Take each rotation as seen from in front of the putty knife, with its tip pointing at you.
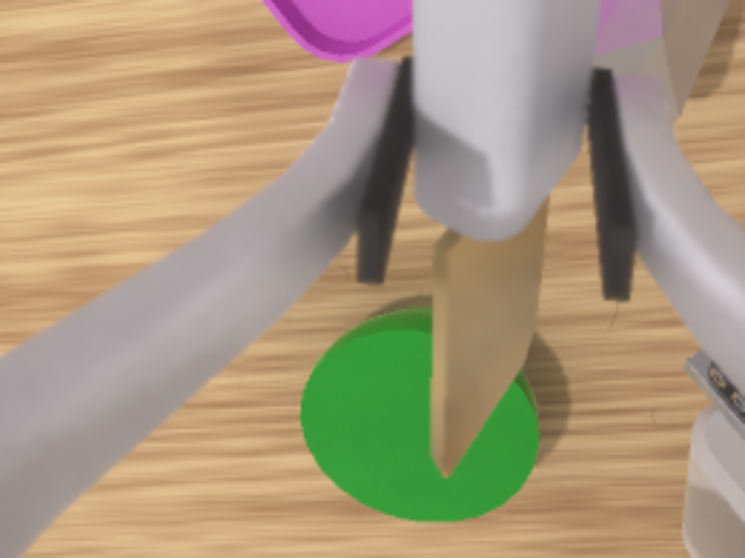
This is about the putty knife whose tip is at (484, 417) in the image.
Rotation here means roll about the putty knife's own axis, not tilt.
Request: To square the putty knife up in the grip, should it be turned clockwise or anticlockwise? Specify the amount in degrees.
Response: 28° clockwise
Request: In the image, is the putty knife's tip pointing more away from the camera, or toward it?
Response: away
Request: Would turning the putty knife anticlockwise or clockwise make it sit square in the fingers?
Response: clockwise
